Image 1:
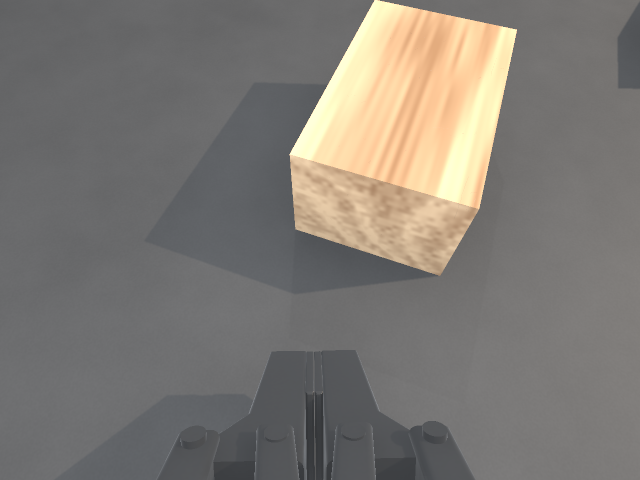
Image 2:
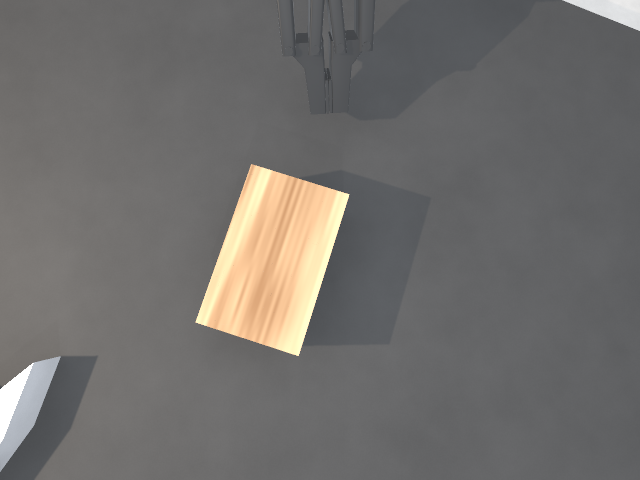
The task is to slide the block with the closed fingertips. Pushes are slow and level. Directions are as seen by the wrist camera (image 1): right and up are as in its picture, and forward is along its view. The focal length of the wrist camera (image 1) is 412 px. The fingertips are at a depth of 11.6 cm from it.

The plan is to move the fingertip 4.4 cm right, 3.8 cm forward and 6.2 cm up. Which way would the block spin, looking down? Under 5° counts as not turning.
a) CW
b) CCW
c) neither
b

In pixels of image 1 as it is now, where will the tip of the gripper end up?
[433, 188]

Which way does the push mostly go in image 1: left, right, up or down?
up

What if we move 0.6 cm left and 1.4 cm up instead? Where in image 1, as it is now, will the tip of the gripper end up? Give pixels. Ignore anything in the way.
[291, 339]

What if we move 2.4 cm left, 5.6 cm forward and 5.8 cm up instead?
[258, 201]

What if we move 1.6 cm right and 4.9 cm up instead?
[371, 216]
